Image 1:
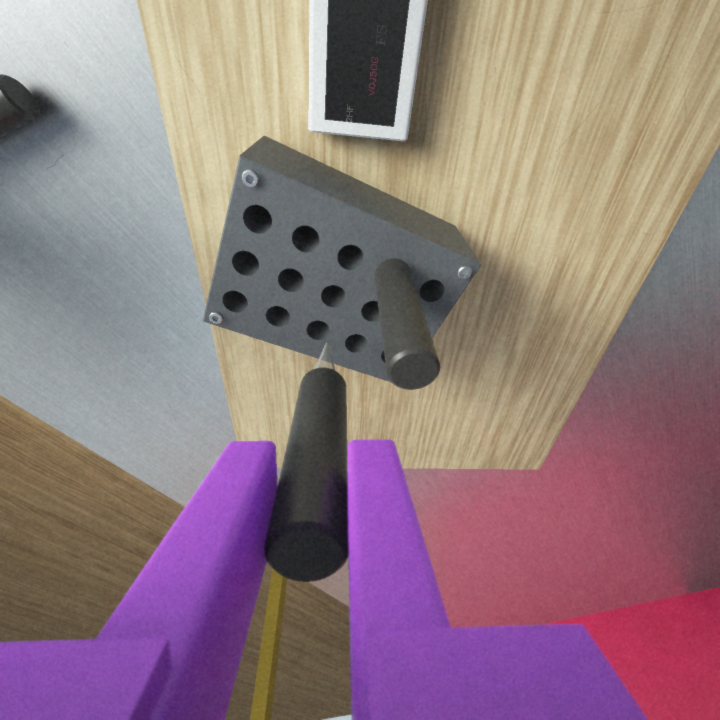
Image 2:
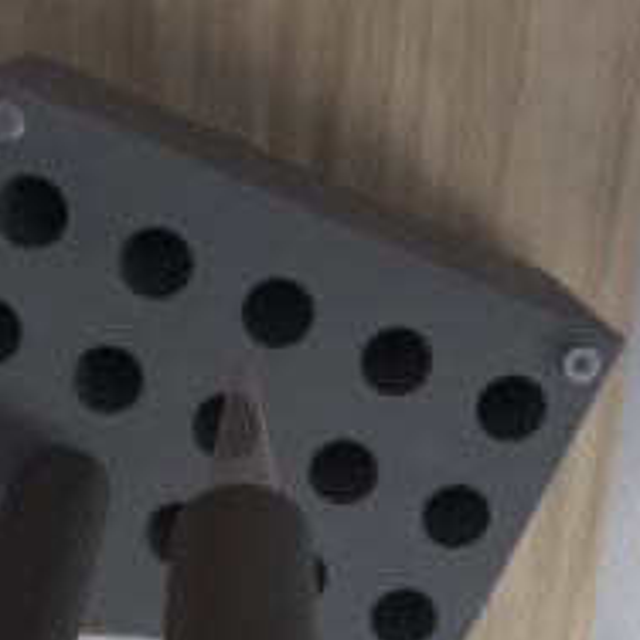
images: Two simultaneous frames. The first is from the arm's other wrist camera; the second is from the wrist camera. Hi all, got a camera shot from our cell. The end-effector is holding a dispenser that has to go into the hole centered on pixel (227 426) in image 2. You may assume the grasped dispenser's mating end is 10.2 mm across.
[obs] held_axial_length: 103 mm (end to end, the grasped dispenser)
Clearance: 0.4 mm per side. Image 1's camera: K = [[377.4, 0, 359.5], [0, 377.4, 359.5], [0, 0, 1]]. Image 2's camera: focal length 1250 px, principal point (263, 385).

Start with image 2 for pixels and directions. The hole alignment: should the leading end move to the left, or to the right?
Left
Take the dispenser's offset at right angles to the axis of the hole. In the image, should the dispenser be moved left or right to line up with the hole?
Left
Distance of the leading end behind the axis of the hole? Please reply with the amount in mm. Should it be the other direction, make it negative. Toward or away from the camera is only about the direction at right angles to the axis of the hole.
-14.8
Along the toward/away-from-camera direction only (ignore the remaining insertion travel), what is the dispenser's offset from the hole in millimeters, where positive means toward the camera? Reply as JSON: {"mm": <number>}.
{"mm": 14.8}
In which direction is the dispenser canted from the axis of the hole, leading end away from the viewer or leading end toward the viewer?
Toward
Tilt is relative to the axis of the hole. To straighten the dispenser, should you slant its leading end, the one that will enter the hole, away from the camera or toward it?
away
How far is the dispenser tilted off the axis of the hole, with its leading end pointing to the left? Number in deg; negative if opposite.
0
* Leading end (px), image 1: (327, 344)
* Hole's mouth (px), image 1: (333, 296)
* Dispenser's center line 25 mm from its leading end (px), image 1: (325, 369)
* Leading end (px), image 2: (243, 362)
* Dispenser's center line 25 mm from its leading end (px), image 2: (242, 466)
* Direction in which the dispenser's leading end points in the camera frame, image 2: [-0.01, -0.51, 0.86]
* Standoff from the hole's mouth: 15.6 mm
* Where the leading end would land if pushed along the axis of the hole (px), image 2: (242, 333)
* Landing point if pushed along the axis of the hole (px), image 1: (329, 324)
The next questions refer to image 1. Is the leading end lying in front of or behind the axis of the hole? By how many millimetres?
14.9 mm behind
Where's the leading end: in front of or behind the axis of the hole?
Behind
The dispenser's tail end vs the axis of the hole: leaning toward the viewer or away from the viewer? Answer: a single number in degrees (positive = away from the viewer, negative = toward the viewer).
-13
